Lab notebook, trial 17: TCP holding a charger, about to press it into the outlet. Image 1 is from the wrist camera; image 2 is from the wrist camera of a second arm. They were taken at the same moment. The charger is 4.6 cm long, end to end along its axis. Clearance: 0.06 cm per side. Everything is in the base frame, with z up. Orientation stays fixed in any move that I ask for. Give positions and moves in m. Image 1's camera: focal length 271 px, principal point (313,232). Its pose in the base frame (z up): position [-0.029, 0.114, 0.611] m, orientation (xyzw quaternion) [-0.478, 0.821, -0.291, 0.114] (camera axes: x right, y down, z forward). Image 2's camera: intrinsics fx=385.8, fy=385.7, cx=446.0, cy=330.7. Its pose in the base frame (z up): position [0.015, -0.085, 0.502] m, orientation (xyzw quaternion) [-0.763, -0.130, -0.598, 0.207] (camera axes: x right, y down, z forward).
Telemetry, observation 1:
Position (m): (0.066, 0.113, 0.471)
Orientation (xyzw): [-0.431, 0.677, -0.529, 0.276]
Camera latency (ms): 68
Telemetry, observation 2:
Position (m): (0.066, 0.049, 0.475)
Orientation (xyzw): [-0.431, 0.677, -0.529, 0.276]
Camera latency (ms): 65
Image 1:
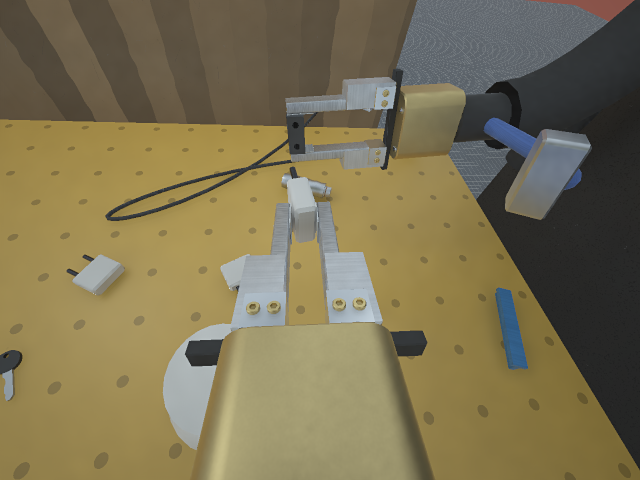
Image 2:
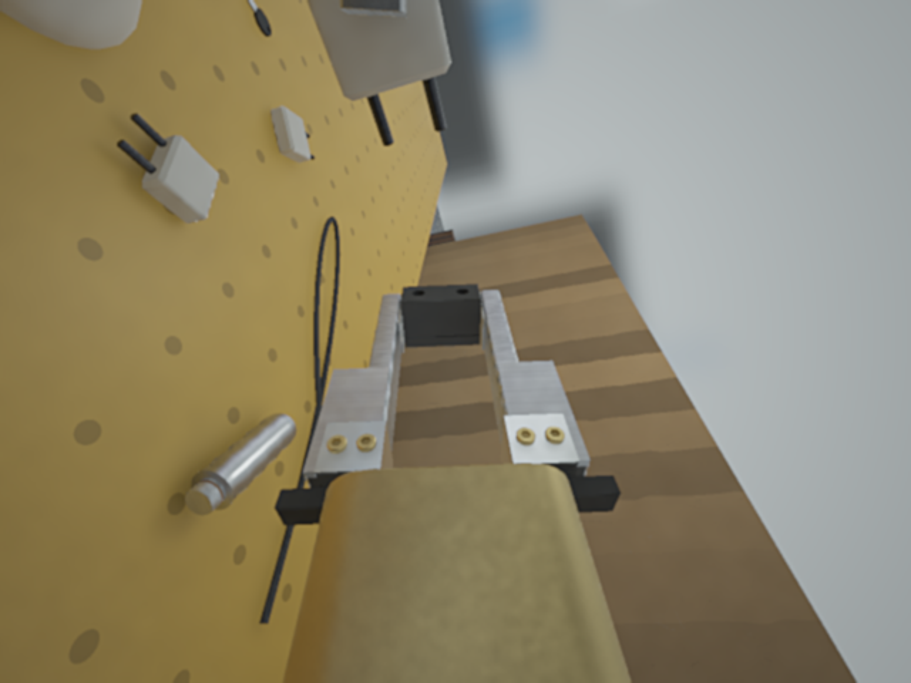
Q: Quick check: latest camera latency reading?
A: 65 ms

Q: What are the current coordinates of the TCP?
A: (0.066, 0.049, 0.475)

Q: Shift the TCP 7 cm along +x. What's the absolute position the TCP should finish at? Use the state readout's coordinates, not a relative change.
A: (0.136, 0.049, 0.475)

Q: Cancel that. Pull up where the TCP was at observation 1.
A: (0.066, 0.113, 0.471)
